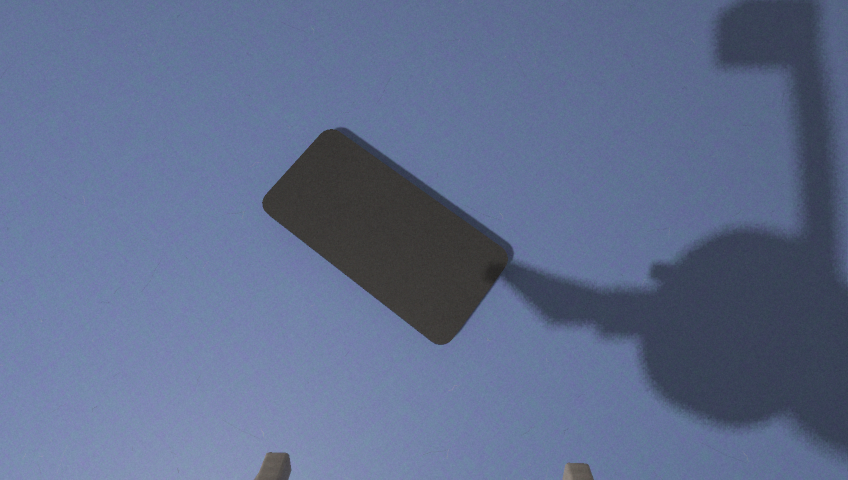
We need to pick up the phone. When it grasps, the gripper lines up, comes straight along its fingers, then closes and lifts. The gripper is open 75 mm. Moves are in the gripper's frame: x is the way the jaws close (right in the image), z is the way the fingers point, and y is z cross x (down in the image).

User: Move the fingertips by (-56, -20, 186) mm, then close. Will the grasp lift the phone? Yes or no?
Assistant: No
